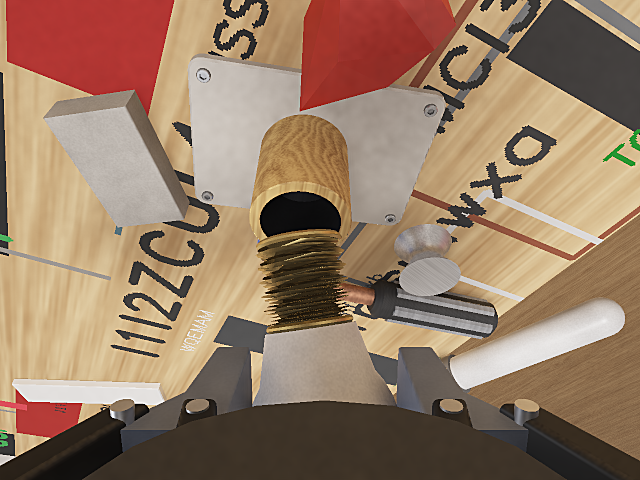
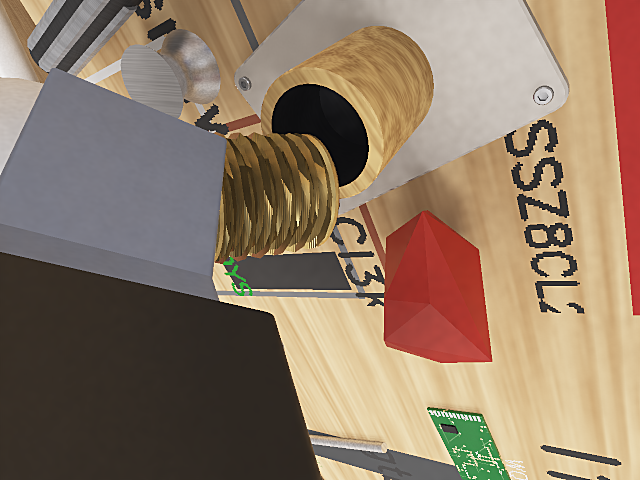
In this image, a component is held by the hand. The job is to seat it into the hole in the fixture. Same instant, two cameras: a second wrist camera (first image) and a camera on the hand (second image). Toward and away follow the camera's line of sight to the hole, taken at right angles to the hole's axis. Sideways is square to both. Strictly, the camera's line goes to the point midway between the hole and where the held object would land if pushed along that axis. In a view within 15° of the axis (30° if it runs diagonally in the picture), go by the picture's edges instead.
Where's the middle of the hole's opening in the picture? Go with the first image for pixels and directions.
(300, 222)

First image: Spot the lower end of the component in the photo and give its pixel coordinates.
(298, 238)

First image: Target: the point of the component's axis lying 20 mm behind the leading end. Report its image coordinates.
(307, 306)

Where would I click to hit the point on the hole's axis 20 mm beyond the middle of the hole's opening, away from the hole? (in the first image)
(298, 269)

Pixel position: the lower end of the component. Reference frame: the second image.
(309, 191)

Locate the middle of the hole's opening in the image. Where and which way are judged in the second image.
(318, 139)

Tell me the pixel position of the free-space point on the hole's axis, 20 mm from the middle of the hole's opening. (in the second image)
(273, 177)

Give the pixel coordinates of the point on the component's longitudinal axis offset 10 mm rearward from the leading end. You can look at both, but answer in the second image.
(269, 194)

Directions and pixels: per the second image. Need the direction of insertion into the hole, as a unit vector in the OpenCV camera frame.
[0.46, -0.57, 0.68]

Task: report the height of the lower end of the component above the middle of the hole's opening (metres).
0.0147

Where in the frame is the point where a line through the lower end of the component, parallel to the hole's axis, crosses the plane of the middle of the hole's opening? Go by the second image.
(338, 162)

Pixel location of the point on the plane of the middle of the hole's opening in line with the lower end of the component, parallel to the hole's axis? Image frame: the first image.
(300, 205)

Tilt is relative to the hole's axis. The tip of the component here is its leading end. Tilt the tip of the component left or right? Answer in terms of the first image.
Right

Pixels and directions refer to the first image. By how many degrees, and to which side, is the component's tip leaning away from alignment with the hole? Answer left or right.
11 degrees, left

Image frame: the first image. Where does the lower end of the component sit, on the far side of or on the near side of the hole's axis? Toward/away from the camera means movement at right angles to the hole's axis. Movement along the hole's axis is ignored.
Near side

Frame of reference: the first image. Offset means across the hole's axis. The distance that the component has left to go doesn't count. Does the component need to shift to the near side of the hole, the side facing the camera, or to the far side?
far

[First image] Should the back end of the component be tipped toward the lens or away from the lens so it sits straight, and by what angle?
Toward the lens, 33°

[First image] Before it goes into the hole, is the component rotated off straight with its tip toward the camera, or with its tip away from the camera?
It's rotated with its tip toward the camera.

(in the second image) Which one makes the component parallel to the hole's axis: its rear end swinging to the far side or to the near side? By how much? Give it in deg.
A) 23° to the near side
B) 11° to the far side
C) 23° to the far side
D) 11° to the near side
D

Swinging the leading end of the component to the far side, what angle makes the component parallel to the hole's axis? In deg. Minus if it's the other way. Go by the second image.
11
